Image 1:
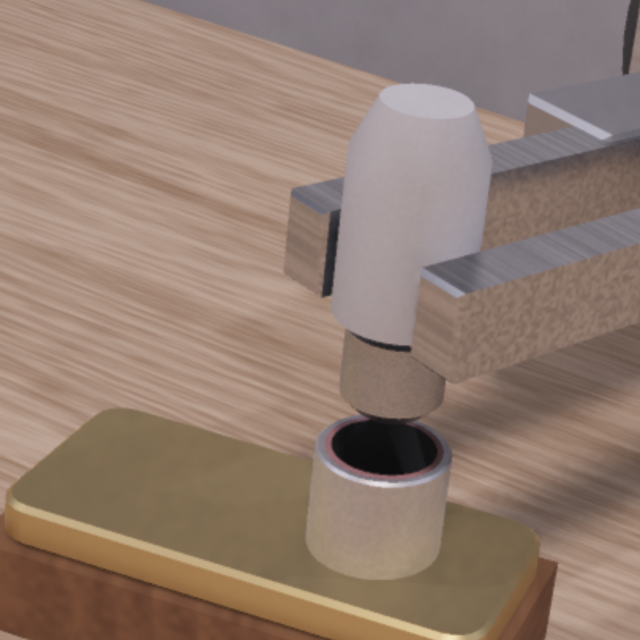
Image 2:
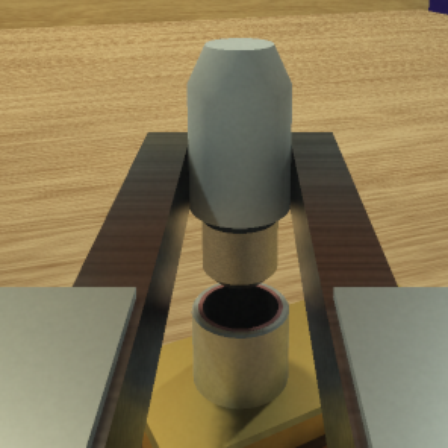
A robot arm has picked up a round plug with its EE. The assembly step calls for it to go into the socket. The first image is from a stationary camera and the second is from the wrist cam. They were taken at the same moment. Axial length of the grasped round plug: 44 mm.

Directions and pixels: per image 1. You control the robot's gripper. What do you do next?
It's lined up and straight, so guide it straight in.
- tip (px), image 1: (389, 405)
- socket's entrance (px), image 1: (384, 447)
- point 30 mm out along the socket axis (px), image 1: (409, 246)
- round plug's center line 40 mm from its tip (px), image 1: (423, 127)
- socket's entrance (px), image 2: (240, 305)
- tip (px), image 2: (240, 274)
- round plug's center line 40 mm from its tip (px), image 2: (239, 64)
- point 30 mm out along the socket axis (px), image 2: (240, 155)
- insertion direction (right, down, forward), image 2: [0.00, 0.97, 0.24]
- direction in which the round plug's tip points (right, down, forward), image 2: [0.00, 0.97, 0.24]
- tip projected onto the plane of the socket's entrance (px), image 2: (240, 305)
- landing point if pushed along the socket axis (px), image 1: (384, 447)
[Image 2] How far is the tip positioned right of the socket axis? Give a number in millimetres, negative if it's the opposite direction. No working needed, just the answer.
-0.1
